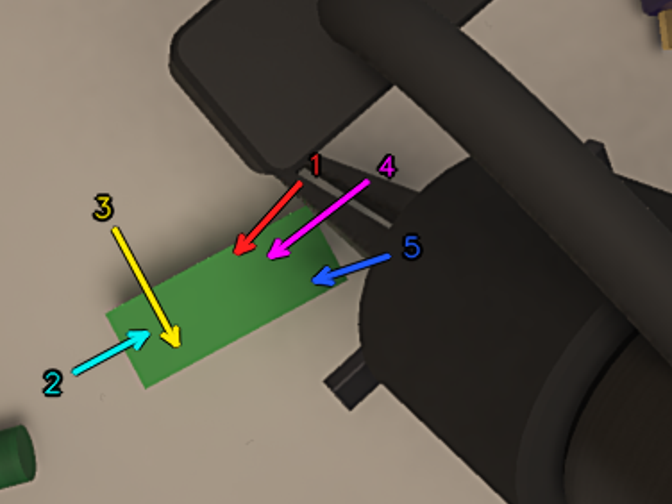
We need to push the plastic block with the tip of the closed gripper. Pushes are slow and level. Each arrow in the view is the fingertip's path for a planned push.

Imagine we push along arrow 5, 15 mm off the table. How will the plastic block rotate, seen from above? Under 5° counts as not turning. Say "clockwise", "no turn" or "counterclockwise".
no turn
